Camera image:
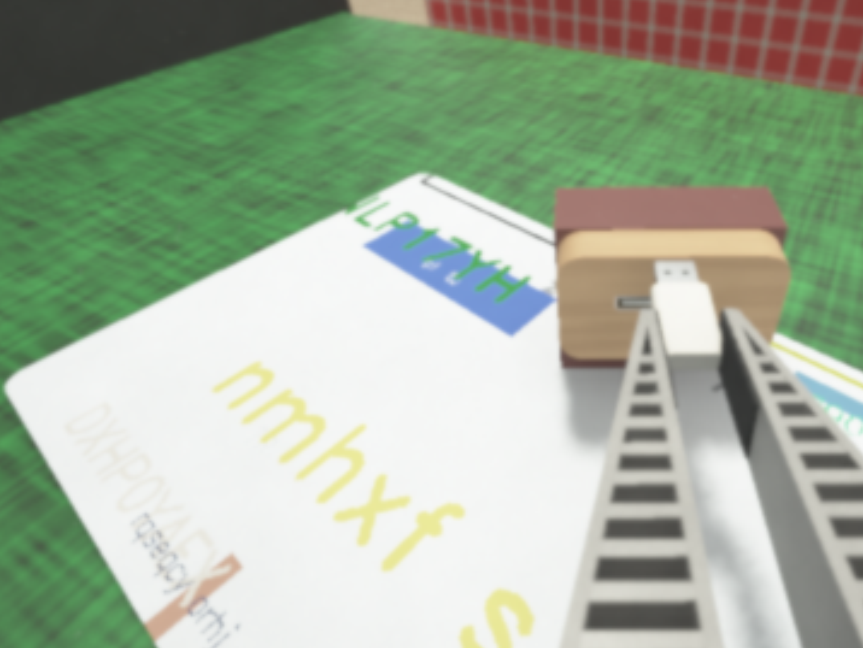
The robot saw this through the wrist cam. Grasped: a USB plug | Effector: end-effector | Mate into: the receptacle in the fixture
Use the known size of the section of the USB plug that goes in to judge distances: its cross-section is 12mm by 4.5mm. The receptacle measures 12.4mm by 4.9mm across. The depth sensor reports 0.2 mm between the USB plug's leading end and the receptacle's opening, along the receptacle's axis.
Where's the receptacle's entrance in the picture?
(636, 302)
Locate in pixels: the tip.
(673, 266)
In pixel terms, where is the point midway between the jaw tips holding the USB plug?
(686, 334)
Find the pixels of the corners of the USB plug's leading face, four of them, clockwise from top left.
(654, 260), (693, 260), (691, 271), (653, 272)
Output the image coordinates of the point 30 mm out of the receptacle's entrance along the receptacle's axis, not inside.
(644, 375)
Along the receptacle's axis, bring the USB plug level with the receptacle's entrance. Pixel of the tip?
(673, 266)
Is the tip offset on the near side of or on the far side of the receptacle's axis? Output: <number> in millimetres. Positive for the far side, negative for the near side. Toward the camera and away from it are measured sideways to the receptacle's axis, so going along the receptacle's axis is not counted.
-13
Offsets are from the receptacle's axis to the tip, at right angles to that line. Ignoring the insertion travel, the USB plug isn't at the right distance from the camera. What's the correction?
Move it farther from the camera.
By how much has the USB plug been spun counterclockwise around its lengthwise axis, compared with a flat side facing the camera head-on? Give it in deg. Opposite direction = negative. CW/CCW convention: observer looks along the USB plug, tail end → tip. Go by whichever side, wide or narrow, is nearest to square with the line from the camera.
-14
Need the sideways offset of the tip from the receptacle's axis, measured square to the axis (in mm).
18 mm
